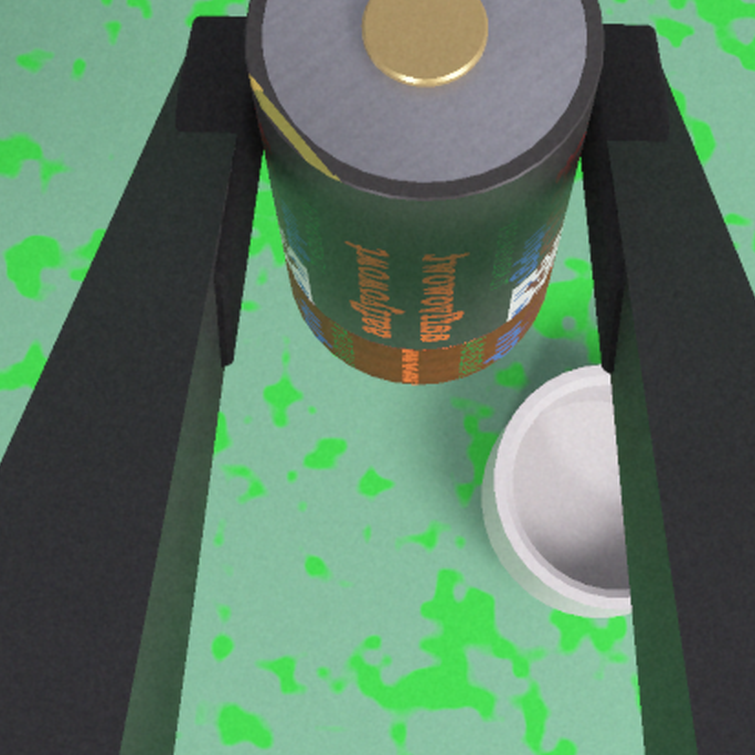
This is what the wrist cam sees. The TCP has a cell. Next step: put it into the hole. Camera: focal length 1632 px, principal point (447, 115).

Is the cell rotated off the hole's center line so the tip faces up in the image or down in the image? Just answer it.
Down
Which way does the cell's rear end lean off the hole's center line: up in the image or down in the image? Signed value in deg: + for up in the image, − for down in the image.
3
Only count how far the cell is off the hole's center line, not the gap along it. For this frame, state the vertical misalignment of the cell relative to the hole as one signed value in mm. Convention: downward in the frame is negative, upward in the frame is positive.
+15.0 mm
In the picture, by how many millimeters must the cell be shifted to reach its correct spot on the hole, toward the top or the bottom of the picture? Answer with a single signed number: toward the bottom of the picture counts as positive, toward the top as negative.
+15.0 mm
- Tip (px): (419, 257)
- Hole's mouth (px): (614, 483)
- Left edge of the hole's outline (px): (513, 482)
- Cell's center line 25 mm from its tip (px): (421, 181)
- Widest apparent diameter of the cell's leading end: 263 px
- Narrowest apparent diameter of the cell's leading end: 247 px
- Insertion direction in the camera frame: [-0.10, 0.36, 0.93]
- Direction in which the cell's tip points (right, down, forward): [-0.02, 0.42, 0.91]
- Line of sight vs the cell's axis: 20°
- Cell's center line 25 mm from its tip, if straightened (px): (438, 193)
